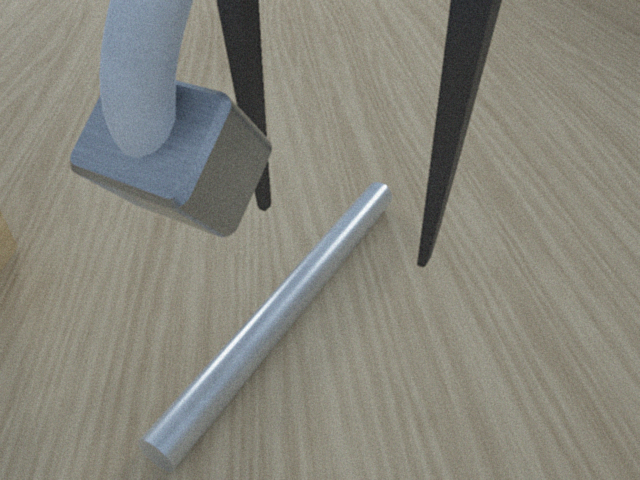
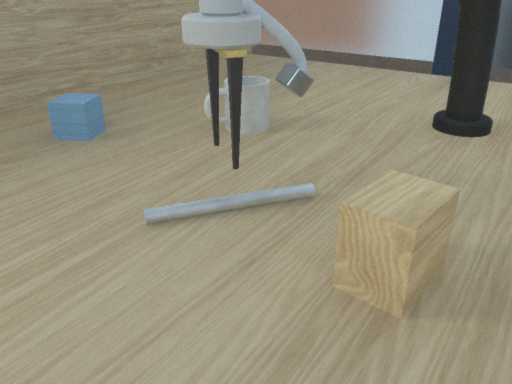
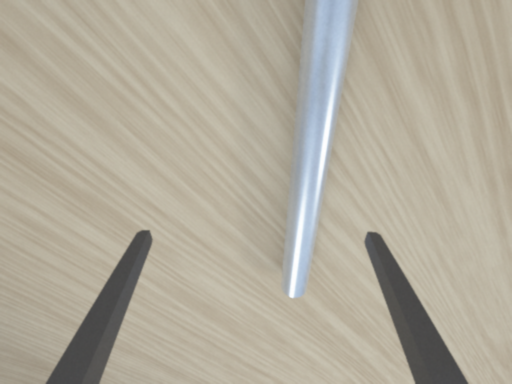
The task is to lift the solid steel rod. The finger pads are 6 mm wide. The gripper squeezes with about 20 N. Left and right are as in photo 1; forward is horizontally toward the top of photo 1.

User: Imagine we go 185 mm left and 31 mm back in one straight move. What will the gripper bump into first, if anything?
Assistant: The block
